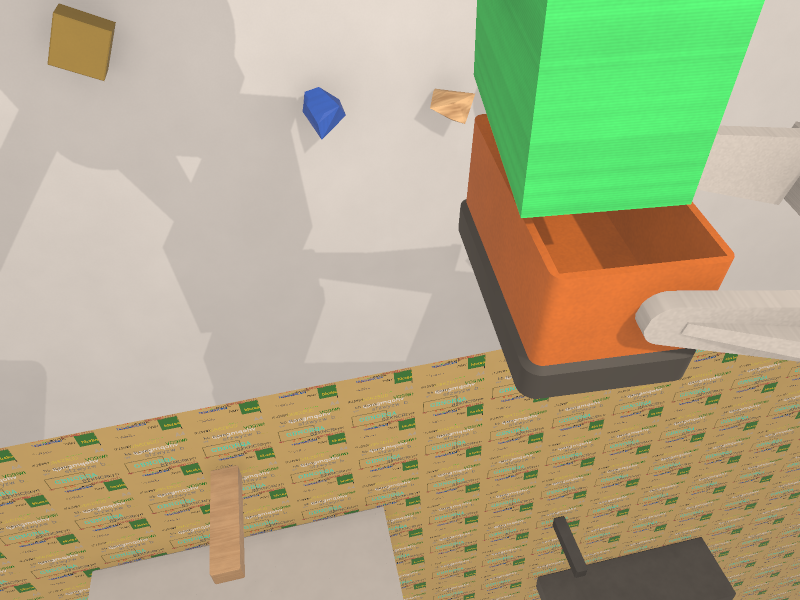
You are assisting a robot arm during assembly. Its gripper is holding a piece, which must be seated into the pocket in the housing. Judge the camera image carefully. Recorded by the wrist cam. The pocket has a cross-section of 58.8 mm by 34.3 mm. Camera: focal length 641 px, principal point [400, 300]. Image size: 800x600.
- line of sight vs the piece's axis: 59°
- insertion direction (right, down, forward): [-0.01, 0.71, 0.71]
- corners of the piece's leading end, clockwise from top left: [473, 75], [602, 65], [691, 204], [520, 218]
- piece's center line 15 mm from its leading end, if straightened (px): [581, 67]

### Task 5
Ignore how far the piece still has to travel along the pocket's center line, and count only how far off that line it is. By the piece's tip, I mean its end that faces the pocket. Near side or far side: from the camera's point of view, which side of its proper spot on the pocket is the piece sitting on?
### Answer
Far side
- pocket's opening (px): [588, 177]
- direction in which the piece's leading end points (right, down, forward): [0.04, 0.69, 0.72]

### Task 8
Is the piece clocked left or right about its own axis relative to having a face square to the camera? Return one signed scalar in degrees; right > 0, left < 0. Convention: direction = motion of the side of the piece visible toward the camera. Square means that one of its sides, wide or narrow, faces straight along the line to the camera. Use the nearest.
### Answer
20
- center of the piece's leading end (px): [567, 131]

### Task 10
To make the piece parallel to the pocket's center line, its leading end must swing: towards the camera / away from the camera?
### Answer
towards

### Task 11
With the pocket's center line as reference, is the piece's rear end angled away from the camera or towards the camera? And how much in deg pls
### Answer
2° towards
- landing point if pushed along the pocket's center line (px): [562, 156]

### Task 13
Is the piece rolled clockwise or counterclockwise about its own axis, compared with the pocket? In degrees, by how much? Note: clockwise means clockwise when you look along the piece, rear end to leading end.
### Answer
5° clockwise

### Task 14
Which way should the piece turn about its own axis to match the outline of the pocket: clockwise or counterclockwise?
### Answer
counterclockwise
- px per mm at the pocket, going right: 4.6
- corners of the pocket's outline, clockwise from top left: [480, 117], [609, 108], [727, 255], [559, 273]
